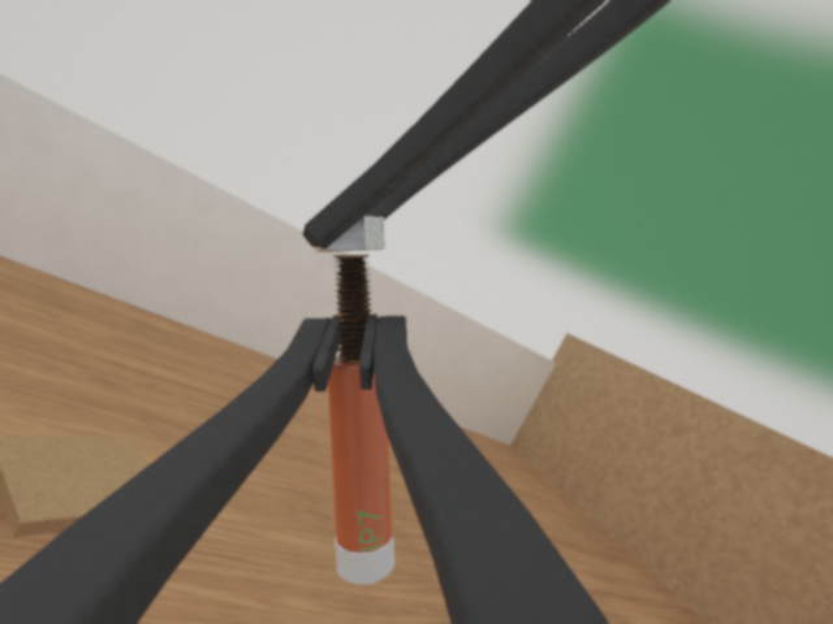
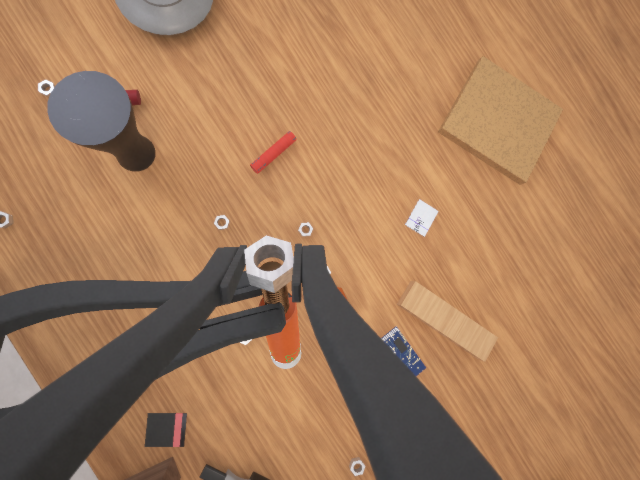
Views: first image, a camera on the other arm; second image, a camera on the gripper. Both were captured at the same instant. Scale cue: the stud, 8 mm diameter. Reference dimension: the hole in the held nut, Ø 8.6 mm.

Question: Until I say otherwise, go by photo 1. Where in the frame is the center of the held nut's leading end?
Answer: (350, 250)
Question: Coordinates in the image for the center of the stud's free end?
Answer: (351, 254)
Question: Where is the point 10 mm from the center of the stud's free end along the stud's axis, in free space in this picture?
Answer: (349, 206)
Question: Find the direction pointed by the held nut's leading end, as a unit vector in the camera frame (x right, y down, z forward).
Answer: [0.03, 0.99, 0.13]
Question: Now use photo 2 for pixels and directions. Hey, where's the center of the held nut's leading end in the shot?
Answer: (271, 270)
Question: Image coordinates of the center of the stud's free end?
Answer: (271, 272)
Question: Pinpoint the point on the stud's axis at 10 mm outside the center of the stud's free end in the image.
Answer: (268, 253)
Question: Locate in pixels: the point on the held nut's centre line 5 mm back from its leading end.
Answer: (269, 261)
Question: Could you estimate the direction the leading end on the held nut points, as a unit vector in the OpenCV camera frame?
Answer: [0.00, 0.58, 0.82]
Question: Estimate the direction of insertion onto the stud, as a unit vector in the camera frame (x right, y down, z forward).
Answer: [0.00, 0.58, 0.82]
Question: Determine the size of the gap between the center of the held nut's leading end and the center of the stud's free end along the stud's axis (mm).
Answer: 1 mm
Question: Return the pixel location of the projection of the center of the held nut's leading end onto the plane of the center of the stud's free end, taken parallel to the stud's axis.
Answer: (271, 271)
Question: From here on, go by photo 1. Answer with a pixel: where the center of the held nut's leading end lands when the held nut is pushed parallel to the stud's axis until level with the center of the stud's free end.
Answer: (350, 254)
